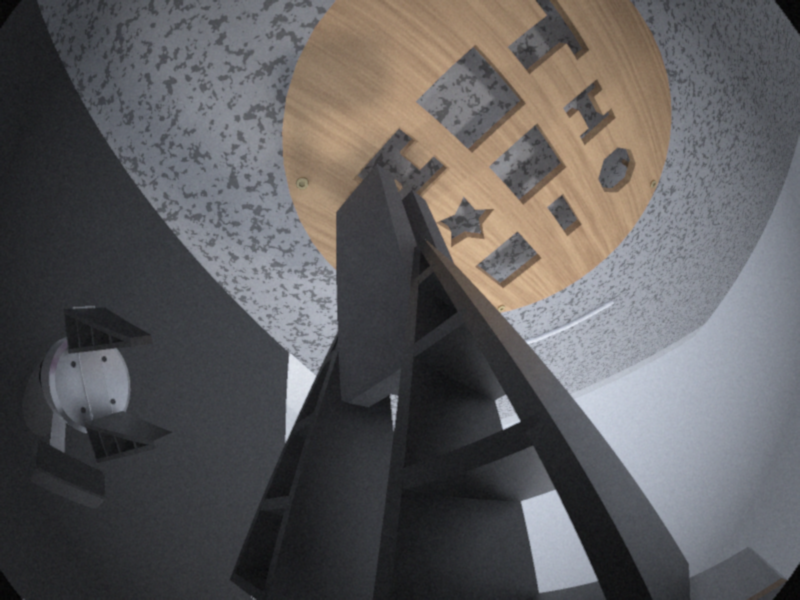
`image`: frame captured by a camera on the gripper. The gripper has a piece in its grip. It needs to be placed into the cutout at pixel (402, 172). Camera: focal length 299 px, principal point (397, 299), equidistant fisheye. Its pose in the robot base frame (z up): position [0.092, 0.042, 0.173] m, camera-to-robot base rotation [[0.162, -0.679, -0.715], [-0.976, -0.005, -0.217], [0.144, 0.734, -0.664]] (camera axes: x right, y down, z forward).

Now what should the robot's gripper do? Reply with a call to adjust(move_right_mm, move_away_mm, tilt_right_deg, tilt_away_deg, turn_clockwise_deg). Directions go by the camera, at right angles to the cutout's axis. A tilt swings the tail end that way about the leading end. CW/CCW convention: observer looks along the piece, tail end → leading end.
adjust(14.7, -12.4, -1, -1, -1)
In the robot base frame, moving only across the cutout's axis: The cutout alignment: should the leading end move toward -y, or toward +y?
-y
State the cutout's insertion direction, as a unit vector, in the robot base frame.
[0.00, 0.00, -1.00]
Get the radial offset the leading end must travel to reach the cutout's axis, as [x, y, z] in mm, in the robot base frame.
[17.1, -8.7, 0.0]
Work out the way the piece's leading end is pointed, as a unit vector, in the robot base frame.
[0.01, 0.01, -1.00]
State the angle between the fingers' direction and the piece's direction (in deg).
12
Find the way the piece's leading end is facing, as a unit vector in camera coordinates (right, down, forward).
[-0.16, -0.74, 0.66]
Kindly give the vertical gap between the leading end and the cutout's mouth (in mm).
3
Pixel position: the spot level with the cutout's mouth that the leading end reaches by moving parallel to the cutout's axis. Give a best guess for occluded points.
(380, 201)
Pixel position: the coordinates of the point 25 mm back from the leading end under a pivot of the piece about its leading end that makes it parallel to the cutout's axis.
(386, 231)
